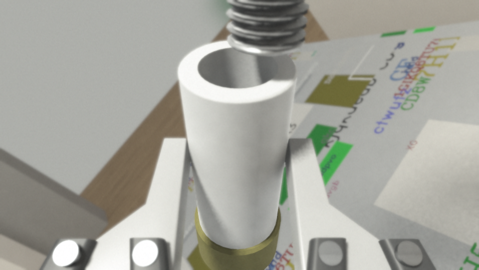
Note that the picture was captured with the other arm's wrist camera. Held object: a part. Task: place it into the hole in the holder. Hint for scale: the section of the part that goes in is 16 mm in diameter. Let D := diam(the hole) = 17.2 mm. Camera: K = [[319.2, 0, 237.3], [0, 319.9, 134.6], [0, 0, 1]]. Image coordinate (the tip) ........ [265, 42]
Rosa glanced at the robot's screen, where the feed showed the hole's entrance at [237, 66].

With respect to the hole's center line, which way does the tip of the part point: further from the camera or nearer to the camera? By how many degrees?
Nearer, 7°

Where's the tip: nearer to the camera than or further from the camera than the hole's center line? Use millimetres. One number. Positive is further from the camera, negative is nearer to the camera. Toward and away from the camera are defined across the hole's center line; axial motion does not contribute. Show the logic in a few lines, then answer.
Tip at [265, 42], hole at [237, 66]
Gap along the axis ≈ 5.1 mm
Pushed straight in, it lands at [264, 65]
Its miss has a component of 1.2 px further from the camera
Scale that way ≈ 2.4 px/mm
Offset = 1.2 / 2.4 = 0.5 mm
Answer: 0.5
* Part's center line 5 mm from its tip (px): [266, 17]
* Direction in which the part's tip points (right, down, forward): [0.00, 0.82, 0.57]
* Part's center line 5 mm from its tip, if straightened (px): [267, 18]
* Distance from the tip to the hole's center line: 5.7 mm
